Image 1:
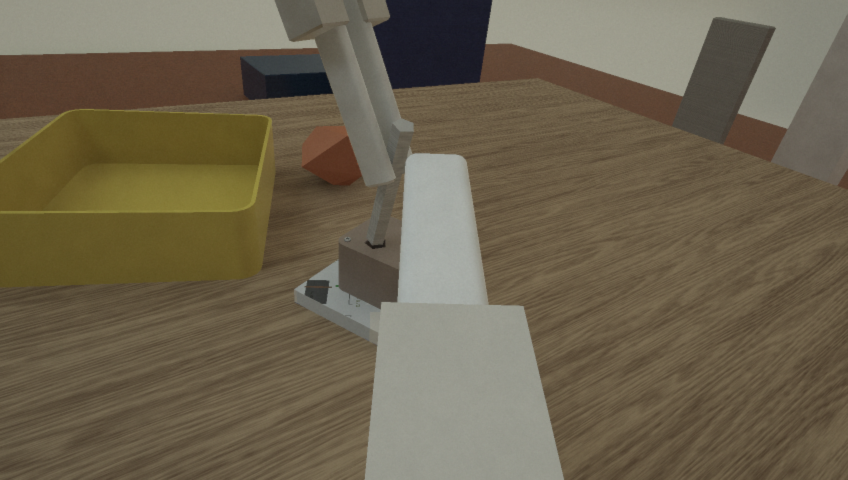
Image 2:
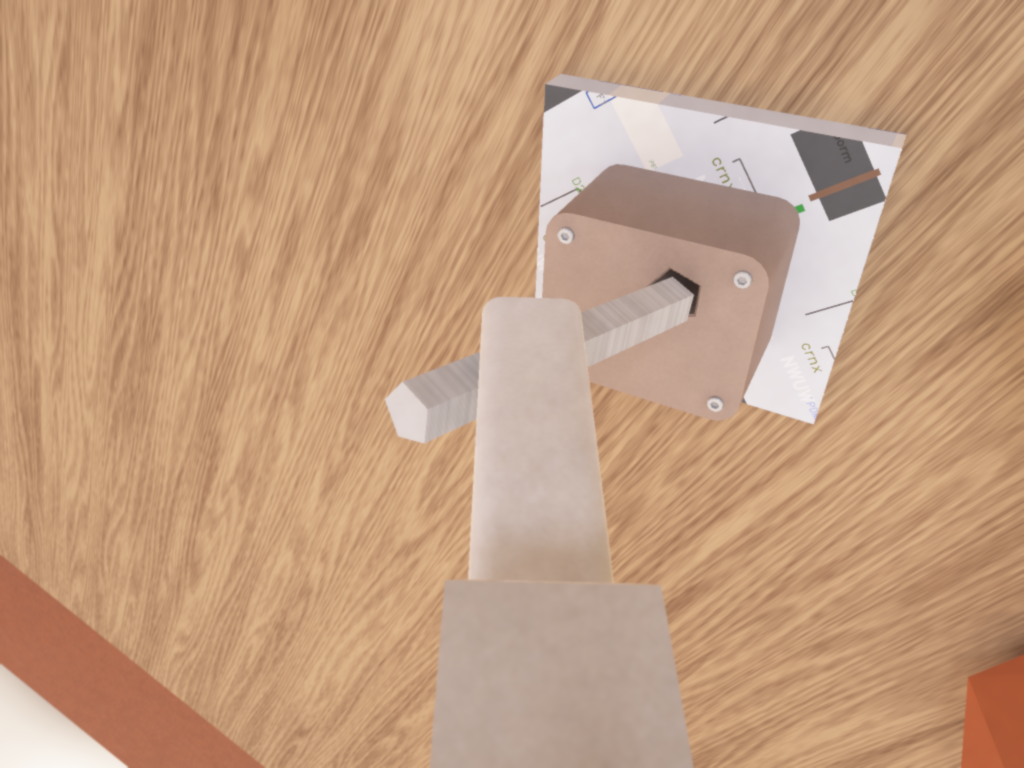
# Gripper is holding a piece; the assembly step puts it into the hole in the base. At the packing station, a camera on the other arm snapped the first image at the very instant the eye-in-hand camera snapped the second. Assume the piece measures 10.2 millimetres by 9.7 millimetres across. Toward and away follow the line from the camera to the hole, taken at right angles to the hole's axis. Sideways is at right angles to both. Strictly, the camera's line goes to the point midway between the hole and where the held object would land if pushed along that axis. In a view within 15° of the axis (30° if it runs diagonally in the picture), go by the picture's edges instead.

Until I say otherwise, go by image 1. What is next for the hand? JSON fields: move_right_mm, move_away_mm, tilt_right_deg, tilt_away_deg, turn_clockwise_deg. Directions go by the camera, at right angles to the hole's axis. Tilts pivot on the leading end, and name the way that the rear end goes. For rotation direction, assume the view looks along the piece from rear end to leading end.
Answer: {"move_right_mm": 0.5, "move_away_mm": -0.3, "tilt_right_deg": -7, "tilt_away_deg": 17, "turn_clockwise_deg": -1}
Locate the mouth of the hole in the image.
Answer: (376, 242)
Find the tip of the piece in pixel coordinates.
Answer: (375, 238)
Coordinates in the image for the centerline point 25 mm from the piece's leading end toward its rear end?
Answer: (383, 208)
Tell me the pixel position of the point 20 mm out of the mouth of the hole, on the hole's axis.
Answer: (377, 212)
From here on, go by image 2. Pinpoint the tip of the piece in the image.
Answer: (673, 300)
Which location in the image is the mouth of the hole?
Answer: (674, 295)
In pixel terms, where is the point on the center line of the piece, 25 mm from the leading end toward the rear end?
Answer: (607, 328)
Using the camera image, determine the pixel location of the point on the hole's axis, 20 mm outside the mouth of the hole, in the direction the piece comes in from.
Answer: (644, 338)
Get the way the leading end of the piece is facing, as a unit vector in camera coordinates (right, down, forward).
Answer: [0.67, -0.30, 0.68]
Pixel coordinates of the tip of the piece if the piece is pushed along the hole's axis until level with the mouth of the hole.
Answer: (677, 295)
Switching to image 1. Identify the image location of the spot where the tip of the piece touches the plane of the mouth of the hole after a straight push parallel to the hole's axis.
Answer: (375, 242)
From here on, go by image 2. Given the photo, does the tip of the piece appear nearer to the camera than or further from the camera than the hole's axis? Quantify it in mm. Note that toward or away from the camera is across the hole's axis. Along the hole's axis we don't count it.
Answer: 0 mm
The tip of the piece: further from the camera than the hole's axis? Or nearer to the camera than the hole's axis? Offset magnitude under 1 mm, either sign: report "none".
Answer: none
